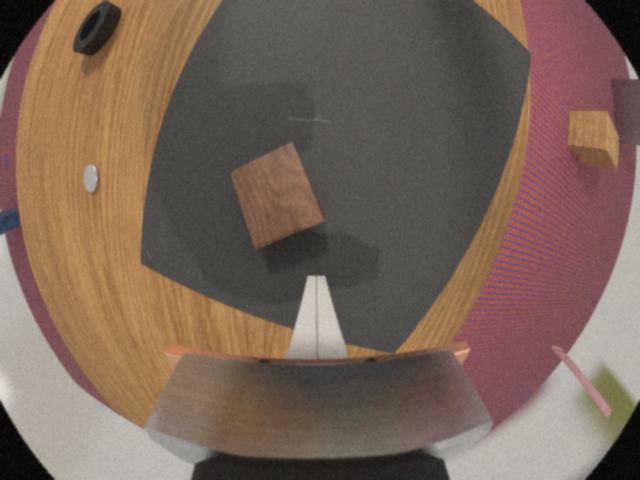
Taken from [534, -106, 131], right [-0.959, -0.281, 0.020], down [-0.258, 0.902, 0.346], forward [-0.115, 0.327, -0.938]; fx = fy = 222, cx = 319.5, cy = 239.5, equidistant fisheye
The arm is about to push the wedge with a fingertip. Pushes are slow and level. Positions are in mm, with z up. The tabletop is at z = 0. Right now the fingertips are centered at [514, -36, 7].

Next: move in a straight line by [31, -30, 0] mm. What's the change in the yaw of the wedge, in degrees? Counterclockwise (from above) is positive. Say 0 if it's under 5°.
-15
